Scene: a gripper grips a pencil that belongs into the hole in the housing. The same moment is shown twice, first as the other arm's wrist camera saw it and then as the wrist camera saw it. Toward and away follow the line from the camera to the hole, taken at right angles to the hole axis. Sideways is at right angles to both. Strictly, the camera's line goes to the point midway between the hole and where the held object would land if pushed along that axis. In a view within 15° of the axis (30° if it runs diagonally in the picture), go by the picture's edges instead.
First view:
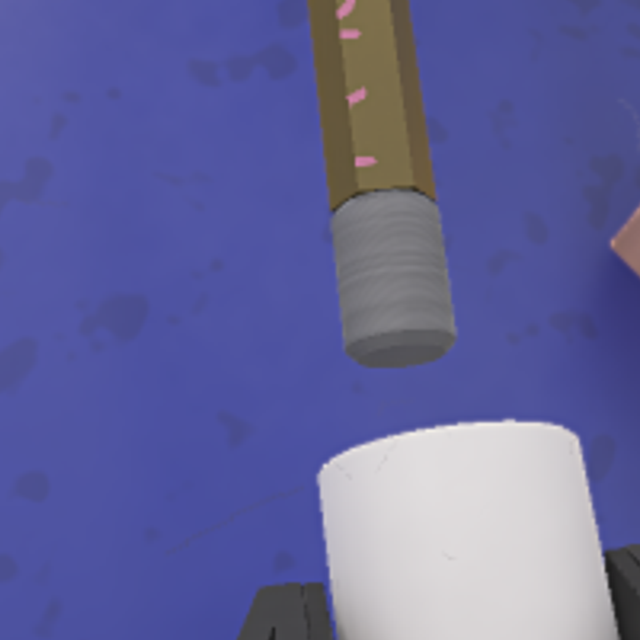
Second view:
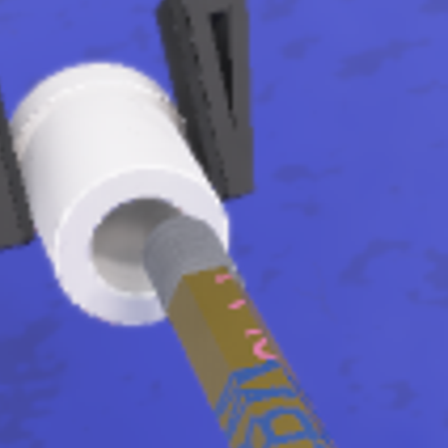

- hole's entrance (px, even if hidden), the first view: (446, 457)
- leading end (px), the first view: (402, 356)
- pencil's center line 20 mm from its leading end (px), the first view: (376, 152)
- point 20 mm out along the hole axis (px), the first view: (413, 251)
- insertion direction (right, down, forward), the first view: [0.11, 0.91, -0.40]
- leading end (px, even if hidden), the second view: (179, 250)
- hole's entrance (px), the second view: (143, 248)
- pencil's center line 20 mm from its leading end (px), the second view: (219, 325)
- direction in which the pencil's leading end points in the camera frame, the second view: [-0.29, -0.55, 0.78]
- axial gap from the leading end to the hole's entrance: 8.6 mm
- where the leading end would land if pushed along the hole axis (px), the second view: (162, 218)
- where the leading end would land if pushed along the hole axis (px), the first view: (416, 451)
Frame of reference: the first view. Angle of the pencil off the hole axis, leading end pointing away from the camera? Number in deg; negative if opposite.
2.8
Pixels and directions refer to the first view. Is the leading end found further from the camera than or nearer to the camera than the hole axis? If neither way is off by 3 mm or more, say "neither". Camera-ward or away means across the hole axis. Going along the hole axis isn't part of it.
nearer
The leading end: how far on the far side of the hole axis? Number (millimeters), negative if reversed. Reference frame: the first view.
-4.0
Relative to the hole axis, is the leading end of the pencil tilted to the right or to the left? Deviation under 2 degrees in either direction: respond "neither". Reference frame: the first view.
neither
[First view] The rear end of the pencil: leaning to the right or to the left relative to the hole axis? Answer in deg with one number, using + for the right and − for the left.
1.5
